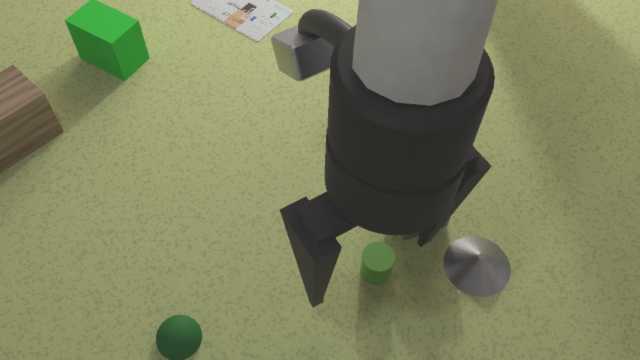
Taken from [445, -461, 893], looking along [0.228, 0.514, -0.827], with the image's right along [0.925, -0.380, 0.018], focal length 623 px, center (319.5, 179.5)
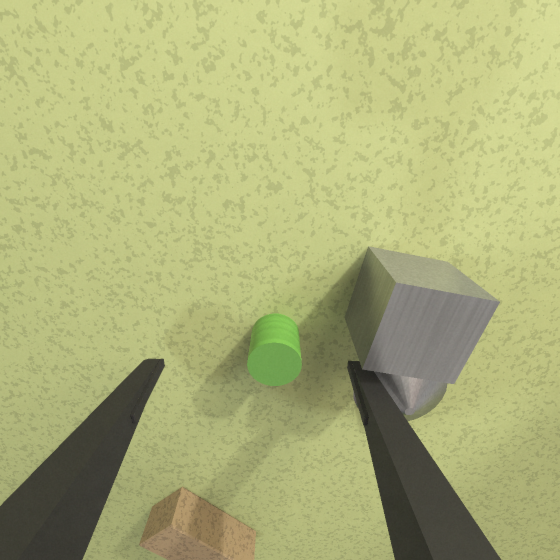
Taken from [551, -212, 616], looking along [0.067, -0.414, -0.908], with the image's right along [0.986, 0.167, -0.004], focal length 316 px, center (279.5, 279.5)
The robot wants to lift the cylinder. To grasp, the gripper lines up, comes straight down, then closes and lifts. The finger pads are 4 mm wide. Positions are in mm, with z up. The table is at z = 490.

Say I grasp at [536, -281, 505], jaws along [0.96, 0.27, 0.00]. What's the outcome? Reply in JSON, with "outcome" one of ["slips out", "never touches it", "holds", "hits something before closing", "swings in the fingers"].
{"outcome": "never touches it"}
